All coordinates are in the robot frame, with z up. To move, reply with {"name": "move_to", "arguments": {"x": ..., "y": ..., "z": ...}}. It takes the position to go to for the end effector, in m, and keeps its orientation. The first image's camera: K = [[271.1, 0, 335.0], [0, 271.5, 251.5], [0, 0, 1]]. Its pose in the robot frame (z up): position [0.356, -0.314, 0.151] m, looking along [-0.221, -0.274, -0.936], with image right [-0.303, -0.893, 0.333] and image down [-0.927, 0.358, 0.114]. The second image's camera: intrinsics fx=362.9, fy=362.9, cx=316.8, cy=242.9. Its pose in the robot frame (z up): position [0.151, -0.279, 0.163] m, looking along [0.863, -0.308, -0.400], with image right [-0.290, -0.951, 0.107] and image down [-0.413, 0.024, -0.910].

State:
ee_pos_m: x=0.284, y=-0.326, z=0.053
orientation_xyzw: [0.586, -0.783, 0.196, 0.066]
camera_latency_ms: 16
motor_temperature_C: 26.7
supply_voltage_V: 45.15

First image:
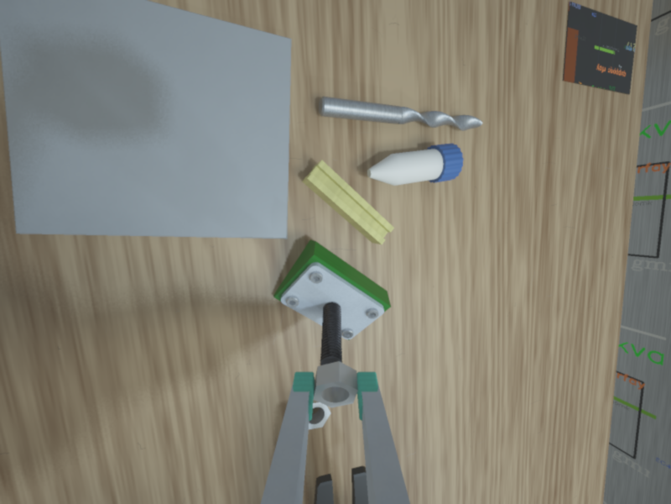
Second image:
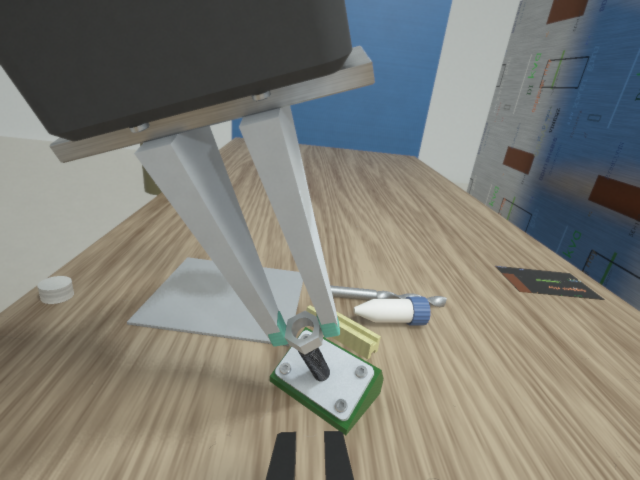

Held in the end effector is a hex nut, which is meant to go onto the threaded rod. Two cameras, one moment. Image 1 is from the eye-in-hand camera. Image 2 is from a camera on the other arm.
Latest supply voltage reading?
45.15 V
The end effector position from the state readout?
x=0.284, y=-0.326, z=0.053
